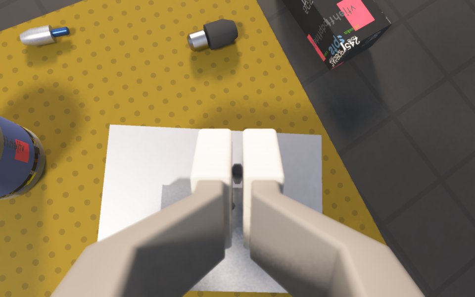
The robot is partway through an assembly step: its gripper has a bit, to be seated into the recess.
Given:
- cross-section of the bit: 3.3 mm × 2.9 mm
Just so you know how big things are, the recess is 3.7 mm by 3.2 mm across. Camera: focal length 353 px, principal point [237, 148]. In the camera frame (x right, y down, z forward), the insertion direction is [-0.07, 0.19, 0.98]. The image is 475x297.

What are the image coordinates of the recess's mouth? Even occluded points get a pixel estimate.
[230, 205]
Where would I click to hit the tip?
[237, 180]
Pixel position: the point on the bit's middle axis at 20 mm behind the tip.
[237, 175]
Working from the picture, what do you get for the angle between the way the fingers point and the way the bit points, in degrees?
42
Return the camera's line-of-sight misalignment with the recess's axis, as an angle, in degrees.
3
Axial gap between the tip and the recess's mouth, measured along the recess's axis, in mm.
Hard to tell from nearly end-on: about 0 to 9 mm. A side view would settle it.
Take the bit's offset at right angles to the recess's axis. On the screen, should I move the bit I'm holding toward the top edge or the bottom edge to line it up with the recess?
bottom
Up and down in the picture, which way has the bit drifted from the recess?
Up
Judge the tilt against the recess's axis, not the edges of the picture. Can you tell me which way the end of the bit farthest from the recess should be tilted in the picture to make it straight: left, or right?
Right
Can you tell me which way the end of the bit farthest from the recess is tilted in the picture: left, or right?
Left
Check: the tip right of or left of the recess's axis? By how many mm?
2.5 mm right
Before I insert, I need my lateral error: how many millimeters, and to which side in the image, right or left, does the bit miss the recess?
2.5 mm, right
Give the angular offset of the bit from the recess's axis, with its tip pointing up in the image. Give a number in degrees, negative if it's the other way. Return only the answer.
+1
